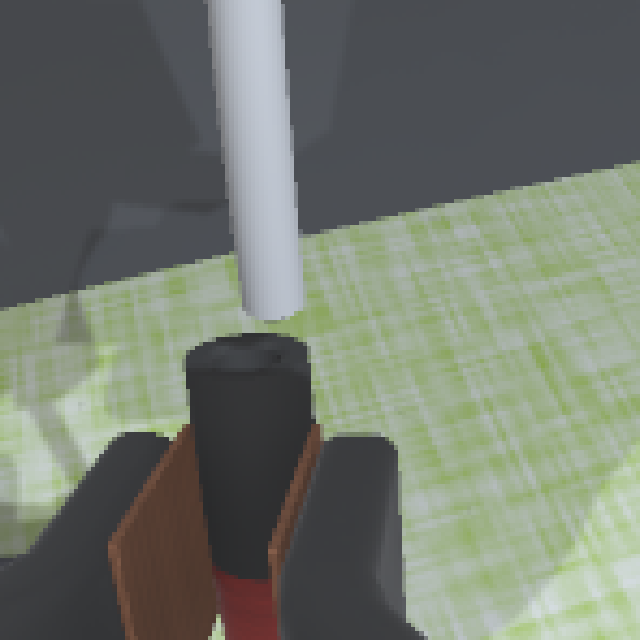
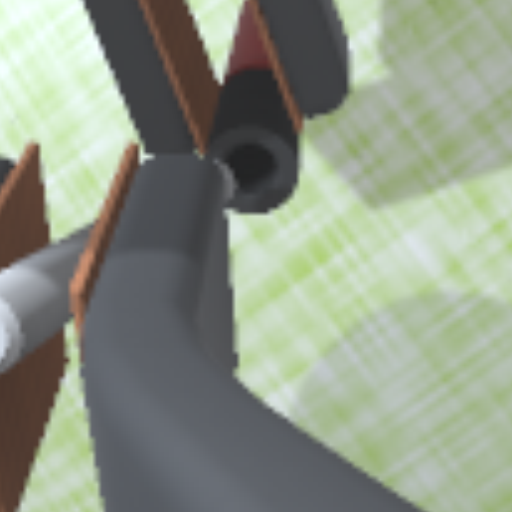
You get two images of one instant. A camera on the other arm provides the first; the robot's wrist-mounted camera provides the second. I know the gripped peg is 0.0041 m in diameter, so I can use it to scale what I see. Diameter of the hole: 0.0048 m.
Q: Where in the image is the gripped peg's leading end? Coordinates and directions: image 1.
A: (274, 307)
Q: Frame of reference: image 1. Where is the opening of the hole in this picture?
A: (246, 354)
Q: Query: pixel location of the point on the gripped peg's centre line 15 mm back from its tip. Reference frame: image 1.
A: (251, 92)
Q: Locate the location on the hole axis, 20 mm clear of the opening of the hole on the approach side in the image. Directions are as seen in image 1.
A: (224, 52)
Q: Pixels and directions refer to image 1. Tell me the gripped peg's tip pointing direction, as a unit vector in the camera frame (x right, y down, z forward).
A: [-0.02, 0.81, 0.59]
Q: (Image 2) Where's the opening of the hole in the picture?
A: (250, 171)
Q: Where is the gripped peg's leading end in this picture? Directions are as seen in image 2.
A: (212, 182)
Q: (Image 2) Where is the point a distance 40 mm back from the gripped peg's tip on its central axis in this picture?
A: (37, 297)
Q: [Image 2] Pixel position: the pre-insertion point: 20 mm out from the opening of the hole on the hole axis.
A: (233, 288)
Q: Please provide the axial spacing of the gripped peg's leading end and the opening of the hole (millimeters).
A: 4 mm
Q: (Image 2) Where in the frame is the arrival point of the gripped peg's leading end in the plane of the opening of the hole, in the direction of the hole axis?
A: (216, 163)
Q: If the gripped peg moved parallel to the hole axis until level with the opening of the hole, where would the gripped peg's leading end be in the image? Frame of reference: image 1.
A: (279, 362)
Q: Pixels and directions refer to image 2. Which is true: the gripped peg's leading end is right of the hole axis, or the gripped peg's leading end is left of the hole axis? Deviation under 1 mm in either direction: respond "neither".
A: left
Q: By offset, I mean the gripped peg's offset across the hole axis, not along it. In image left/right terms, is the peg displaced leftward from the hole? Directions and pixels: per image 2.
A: Yes
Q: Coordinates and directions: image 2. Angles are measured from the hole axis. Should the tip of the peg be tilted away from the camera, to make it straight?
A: No
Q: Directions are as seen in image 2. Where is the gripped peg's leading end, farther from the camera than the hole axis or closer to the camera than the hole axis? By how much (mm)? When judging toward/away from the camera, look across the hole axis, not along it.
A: 0 mm
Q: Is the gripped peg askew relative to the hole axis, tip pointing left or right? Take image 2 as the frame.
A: right
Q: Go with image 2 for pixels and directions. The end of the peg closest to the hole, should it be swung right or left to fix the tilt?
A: It should be swung left.
